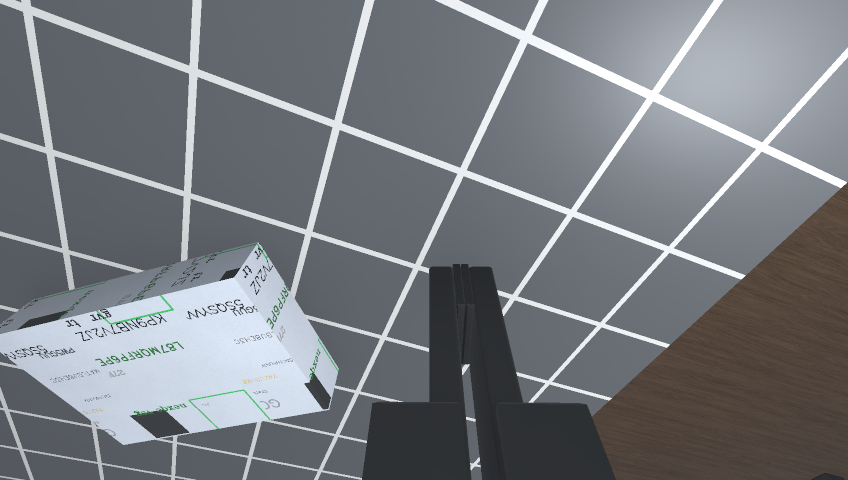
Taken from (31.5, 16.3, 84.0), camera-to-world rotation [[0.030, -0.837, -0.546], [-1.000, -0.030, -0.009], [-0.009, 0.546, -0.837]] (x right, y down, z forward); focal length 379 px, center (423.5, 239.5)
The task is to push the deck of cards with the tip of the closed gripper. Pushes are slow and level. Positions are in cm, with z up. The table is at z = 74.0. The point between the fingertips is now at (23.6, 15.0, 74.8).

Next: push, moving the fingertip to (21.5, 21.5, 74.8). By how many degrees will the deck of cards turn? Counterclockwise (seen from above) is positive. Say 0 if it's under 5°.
0

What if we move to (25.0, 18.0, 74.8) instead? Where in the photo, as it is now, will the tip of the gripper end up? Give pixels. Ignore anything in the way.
(361, 254)

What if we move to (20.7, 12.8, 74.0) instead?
(510, 339)
